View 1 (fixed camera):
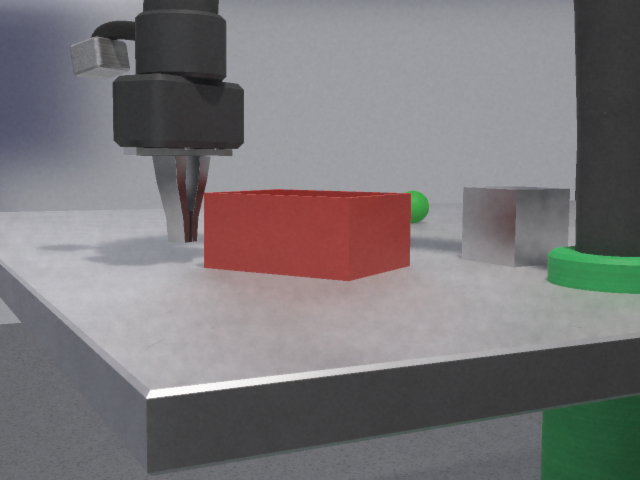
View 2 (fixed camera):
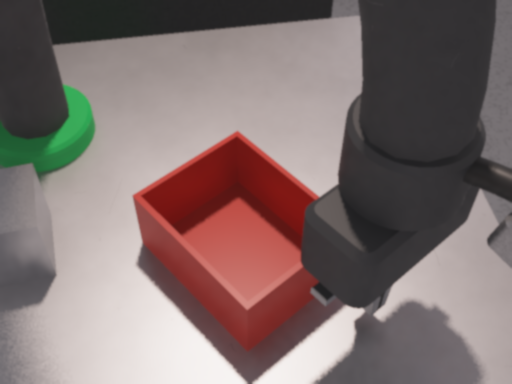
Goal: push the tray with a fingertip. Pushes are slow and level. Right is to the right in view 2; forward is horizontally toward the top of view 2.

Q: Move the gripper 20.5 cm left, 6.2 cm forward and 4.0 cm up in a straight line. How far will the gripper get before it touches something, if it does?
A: About 2.8 cm
